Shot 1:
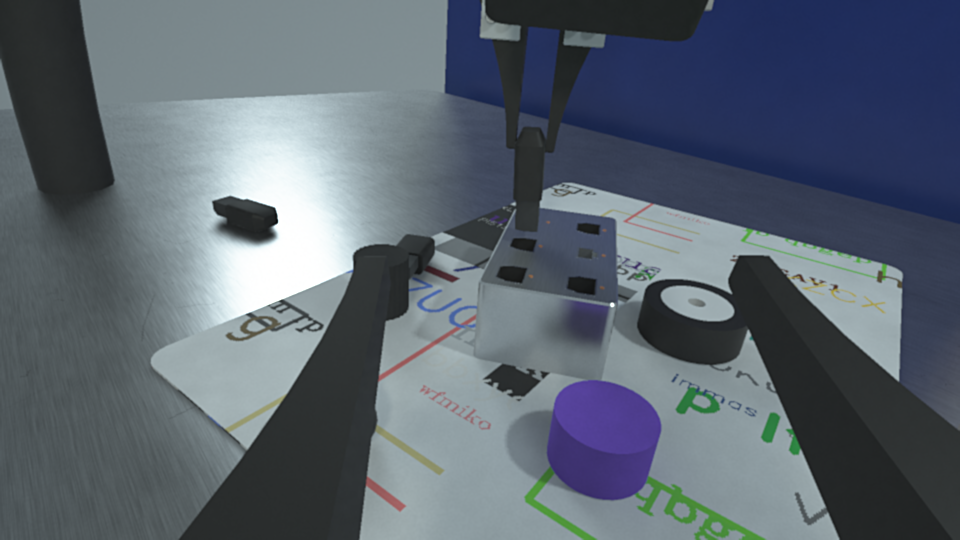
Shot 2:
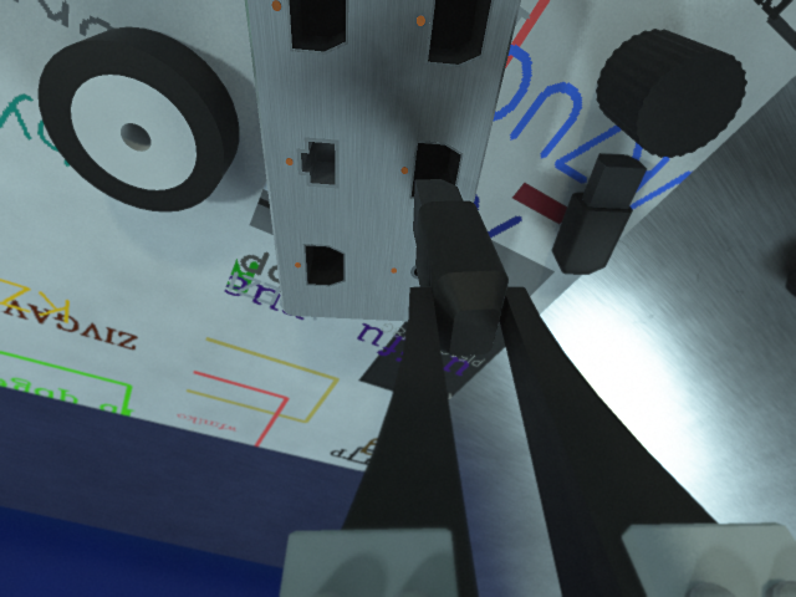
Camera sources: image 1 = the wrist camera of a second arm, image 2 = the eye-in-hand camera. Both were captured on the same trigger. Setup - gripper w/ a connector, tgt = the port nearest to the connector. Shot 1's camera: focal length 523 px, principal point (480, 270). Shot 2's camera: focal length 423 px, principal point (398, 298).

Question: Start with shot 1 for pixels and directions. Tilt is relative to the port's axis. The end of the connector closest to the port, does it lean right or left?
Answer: It leans right.
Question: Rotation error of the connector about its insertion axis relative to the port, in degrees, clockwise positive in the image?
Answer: -4
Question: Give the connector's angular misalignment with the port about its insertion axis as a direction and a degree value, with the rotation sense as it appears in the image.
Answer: anticlockwise 4 deg
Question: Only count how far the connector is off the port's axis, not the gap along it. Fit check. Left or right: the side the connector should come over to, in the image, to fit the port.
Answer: Left
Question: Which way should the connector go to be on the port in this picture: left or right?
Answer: left
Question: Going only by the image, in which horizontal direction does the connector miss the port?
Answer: Rightward
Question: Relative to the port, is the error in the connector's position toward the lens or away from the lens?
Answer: Away from the lens
